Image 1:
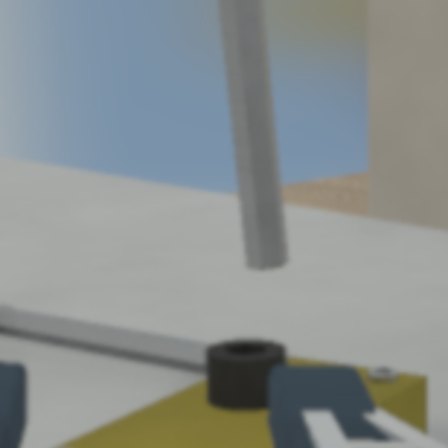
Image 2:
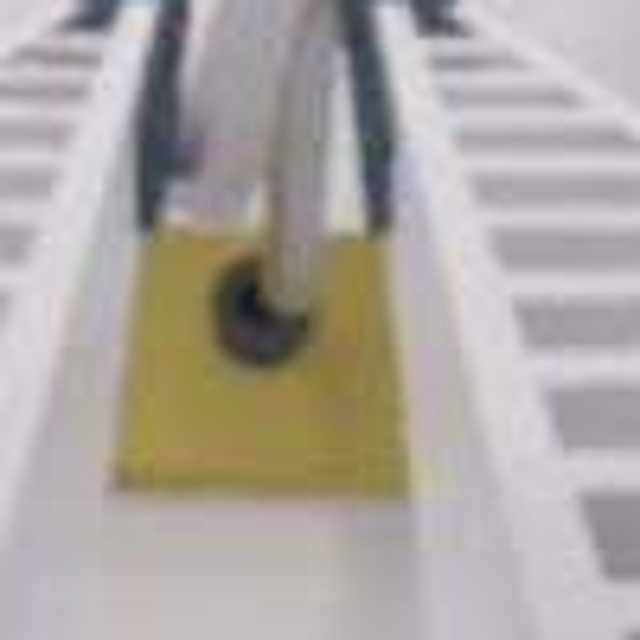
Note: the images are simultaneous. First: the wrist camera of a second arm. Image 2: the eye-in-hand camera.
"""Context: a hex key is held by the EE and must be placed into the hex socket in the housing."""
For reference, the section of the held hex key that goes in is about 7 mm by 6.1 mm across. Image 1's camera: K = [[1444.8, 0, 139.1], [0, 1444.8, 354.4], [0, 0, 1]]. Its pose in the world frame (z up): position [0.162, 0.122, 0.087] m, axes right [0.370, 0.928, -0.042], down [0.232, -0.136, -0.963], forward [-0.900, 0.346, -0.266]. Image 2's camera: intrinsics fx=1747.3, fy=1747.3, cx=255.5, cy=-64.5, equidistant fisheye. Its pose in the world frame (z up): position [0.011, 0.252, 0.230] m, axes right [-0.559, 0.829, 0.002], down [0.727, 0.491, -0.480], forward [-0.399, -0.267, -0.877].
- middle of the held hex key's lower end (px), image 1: (268, 266)
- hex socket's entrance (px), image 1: (245, 349)
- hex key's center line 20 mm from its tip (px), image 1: (254, 140)
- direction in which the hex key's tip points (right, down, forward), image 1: [0.12, 0.97, 0.21]
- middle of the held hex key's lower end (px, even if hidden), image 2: (291, 290)
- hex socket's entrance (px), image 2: (262, 302)
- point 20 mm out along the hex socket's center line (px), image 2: (263, 250)
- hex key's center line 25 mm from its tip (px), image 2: (295, 196)
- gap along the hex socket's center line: 13.1 mm
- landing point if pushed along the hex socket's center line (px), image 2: (288, 322)
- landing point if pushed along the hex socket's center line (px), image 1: (269, 346)
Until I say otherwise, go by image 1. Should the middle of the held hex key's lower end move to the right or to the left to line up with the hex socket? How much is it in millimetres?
left, 3.8 mm
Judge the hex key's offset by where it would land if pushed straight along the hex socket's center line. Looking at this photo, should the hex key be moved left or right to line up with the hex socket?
It should be moved left.
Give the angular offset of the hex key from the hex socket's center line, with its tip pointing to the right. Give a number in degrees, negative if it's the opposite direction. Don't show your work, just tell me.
4.7
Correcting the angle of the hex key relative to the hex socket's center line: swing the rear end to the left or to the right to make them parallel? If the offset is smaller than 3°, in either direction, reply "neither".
right
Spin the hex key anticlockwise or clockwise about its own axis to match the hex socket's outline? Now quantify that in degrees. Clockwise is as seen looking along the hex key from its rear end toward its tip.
anticlockwise, 13.6°
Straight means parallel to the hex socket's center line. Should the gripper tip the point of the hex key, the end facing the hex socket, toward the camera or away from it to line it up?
Away from it
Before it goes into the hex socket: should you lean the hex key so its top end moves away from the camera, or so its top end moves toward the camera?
toward
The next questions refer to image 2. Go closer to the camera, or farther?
Farther.
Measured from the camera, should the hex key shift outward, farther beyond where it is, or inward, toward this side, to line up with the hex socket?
Outward
